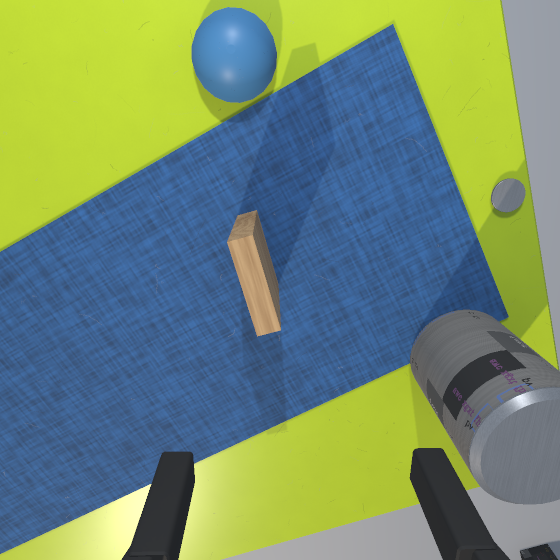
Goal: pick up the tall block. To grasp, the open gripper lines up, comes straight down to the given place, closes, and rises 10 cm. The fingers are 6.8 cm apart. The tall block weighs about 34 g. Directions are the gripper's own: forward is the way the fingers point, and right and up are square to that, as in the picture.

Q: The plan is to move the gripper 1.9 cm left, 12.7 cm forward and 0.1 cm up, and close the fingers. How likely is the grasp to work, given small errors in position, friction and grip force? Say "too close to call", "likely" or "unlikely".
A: likely

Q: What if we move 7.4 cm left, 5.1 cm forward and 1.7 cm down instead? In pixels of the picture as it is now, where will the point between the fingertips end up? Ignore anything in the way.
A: [122, 415]

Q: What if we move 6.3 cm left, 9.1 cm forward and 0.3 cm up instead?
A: [165, 332]
